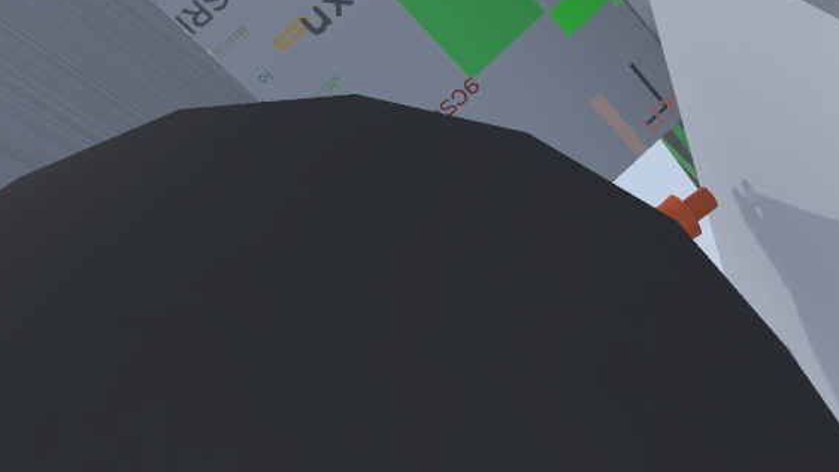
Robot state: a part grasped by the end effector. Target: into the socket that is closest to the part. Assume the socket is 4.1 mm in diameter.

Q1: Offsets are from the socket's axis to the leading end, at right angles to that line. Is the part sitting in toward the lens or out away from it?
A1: out

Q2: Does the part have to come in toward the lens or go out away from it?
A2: in

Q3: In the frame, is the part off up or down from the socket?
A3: up

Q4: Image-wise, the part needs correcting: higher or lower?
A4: Lower

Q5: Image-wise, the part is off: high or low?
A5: High

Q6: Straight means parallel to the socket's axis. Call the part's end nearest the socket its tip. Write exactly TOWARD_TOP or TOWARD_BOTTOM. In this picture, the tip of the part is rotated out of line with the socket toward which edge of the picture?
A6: TOWARD_TOP

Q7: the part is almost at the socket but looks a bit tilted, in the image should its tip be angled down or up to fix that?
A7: its tip should be angled down.

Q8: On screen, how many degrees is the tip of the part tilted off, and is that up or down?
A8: 11°, up
